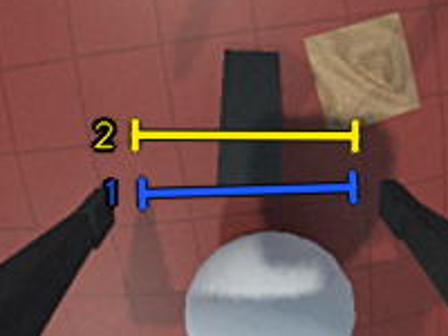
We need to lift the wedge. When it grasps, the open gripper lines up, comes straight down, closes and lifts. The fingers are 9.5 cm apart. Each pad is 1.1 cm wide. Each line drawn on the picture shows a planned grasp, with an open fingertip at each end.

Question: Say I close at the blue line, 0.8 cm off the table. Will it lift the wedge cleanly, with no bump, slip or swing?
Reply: No.
